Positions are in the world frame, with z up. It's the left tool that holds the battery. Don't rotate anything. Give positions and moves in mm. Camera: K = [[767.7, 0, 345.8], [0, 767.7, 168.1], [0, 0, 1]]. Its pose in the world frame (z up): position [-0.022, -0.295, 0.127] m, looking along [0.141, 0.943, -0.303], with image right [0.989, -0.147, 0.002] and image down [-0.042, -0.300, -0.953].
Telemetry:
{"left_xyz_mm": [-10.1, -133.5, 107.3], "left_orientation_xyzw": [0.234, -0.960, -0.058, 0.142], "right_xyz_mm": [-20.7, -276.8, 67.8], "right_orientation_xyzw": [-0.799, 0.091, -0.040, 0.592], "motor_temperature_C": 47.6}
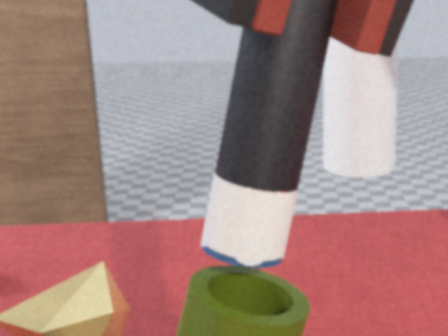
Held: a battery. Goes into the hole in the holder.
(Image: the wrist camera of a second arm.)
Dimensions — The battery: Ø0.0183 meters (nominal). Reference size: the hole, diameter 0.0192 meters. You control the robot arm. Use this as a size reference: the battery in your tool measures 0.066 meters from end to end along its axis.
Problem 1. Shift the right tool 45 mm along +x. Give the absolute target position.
[24.3, -276.8, 67.8]
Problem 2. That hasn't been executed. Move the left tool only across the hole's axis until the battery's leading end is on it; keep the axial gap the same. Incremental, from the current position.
[3.3, -5.5, -0.9]
